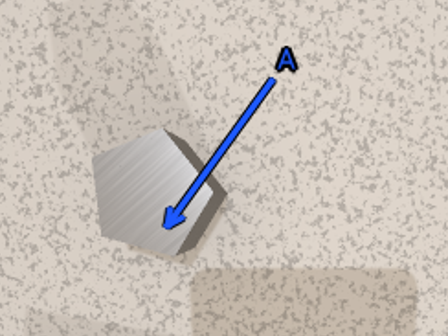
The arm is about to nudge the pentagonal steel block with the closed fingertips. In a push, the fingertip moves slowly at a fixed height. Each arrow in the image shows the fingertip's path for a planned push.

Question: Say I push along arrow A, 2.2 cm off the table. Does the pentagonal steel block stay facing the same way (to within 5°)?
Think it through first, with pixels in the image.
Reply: The push goes from (271, 80) to (167, 225).
In the image, it goes mostly down.
The center of mass is at (162, 195).
The push's line passes right of the center of mass.
Pushing down, right of the center of mass, turns it clockwise.
Answer: No
